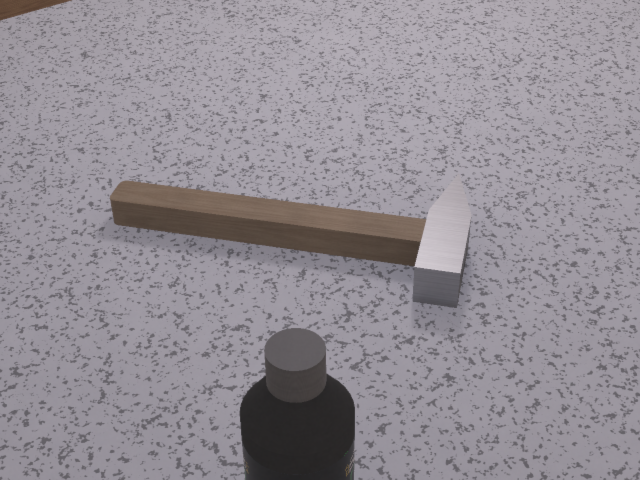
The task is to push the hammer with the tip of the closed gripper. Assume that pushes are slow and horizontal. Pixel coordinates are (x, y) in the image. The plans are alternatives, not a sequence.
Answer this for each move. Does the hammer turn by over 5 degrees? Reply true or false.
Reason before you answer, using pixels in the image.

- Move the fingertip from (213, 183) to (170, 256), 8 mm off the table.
Center of mass: (423, 242)
Looking along the push, its line passes 176 mm right of the center of mass.
Pushing on the right turns it counterclockwise.
Answer: true

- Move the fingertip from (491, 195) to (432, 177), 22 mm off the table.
Center of mass: (423, 242)
Looking along the push, its line passes 70 mm right of the center of mass.
Pushing on the right turns it counterclockwise.
Answer: true

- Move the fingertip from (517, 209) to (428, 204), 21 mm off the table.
Center of mass: (423, 242)
Looking along the push, its line passes 39 mm right of the center of mass.
Pushing on the right turns it counterclockwise.
Answer: true

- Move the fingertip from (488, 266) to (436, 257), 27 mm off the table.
Center of mass: (423, 242)
Looking along the push, its line passes 30 mm left of the center of mass.
Pushing on the left turns it clockwise.
Answer: true

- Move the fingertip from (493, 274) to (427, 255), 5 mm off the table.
Center of mass: (423, 242)
Looking along the push, its line passes 1 mm left of the center of mass.
That leaves almost no lever to turn it.
Answer: false
